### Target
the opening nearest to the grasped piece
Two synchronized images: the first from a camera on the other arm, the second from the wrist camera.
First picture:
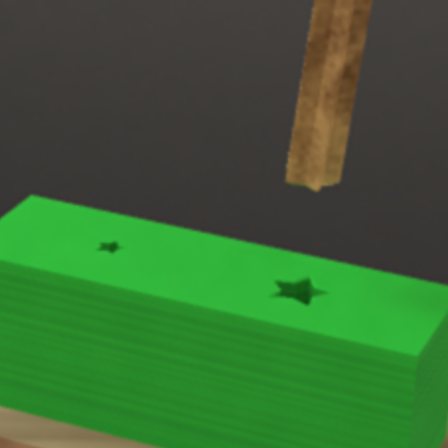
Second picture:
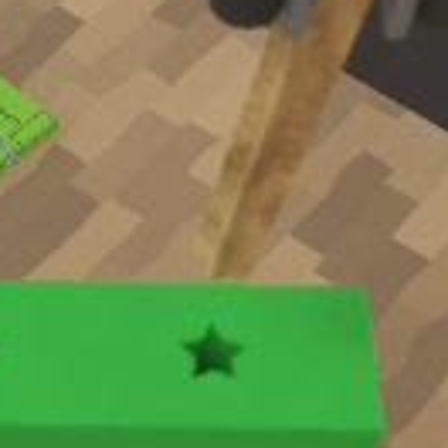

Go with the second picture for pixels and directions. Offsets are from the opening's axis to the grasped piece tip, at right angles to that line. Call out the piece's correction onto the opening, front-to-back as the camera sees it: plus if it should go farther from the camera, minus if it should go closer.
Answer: -3.2 mm
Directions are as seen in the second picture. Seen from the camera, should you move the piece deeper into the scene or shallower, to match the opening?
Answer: Shallower
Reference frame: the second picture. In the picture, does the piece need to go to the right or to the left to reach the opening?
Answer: It needs to go to the right.
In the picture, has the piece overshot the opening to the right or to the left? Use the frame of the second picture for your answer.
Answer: It has overshot to the left.
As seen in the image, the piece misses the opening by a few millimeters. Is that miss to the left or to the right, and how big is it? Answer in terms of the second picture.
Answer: To the left, 1.4 mm
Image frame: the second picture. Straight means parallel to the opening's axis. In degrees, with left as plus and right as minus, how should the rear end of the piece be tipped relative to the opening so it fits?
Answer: +6°
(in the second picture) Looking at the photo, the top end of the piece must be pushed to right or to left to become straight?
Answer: left
